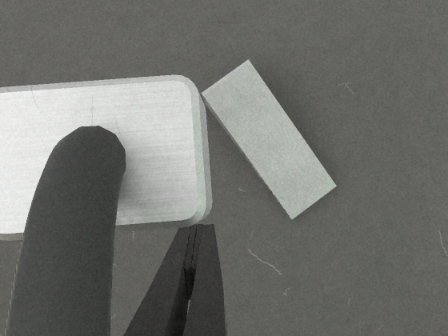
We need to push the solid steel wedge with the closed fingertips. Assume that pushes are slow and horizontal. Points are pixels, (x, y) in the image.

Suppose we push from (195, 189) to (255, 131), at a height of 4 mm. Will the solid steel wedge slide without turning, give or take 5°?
Yes.
